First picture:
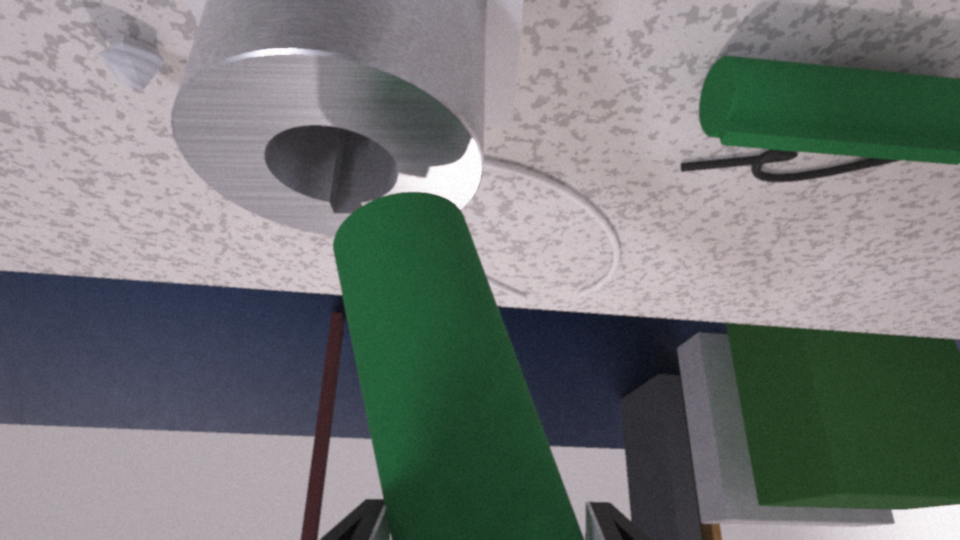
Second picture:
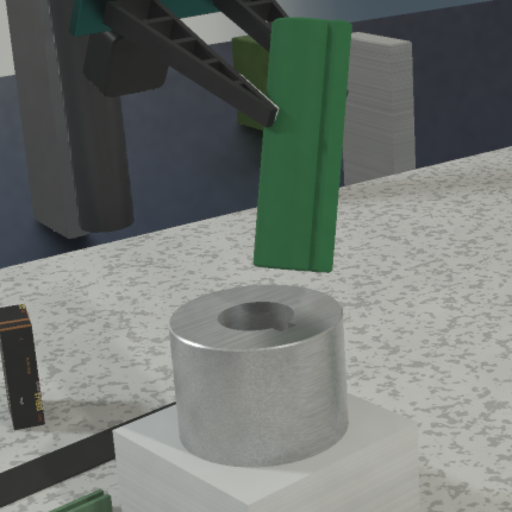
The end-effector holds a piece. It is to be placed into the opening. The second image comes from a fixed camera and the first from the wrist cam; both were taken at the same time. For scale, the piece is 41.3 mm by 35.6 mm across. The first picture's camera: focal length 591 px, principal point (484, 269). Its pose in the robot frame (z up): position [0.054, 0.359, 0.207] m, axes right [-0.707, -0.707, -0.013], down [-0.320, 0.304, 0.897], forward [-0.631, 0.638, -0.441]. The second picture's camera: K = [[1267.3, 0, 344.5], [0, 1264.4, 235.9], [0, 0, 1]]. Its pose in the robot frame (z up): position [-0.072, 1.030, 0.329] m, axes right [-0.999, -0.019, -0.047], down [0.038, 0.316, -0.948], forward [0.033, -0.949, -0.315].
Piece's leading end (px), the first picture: (400, 235)
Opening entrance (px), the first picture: (332, 168)
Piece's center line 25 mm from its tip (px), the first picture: (422, 313)
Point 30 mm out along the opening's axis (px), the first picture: (317, 265)
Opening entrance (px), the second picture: (255, 315)
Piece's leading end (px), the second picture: (290, 269)
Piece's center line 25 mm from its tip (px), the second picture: (294, 215)
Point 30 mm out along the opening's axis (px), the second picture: (251, 255)
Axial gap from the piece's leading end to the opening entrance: 18.6 mm
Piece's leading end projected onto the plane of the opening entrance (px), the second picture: (292, 306)
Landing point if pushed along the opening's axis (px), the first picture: (405, 177)
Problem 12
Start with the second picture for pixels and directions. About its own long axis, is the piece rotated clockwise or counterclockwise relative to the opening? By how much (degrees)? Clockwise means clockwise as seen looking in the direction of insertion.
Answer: 1.0° counterclockwise
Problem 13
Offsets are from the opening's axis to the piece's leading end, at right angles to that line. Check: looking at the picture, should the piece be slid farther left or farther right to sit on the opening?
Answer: Farther left
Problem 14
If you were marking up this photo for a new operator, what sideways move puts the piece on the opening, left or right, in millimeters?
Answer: Left, 17.6 mm
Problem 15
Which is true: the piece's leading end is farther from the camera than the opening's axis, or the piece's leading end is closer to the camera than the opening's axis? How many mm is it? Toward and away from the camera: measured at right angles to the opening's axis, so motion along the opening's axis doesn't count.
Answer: 9.1 mm farther
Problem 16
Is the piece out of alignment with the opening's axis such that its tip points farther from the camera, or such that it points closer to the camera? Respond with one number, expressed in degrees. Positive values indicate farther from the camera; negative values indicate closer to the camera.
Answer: -17.7
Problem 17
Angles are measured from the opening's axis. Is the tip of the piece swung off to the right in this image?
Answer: No.
